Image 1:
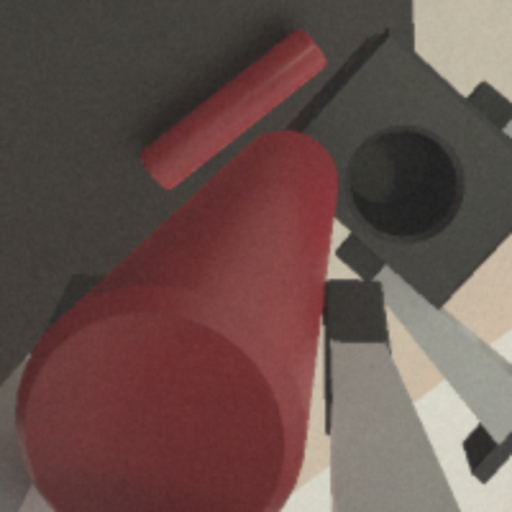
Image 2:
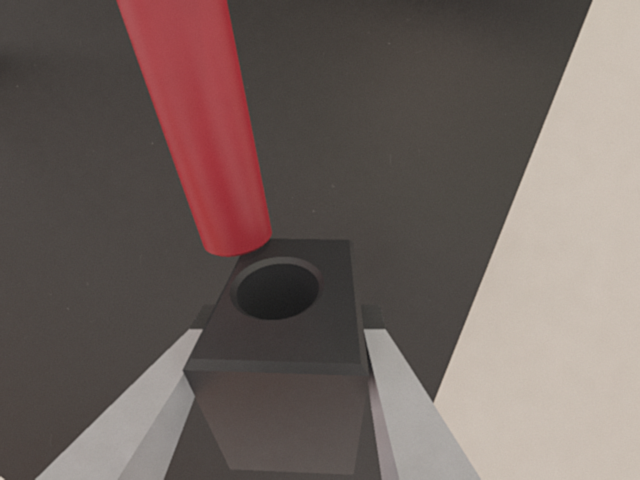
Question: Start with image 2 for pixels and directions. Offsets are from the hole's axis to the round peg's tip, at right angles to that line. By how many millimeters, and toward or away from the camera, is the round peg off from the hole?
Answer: 32.5 mm away from the camera.
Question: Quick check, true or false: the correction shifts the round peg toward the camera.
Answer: True
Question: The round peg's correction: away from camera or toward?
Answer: Toward the camera.
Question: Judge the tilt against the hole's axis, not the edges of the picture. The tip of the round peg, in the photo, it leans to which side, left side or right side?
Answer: right
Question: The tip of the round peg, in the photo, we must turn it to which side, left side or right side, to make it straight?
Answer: left
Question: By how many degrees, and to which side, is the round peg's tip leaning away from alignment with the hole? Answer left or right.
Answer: 3.5 degrees, right
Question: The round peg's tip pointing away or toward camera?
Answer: toward
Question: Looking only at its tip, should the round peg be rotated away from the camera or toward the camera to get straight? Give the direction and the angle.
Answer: Away from the camera, 2.8°
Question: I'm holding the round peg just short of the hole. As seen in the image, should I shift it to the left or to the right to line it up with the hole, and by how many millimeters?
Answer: To the right, 12.4 mm
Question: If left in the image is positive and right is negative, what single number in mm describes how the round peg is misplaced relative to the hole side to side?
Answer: +12.4 mm
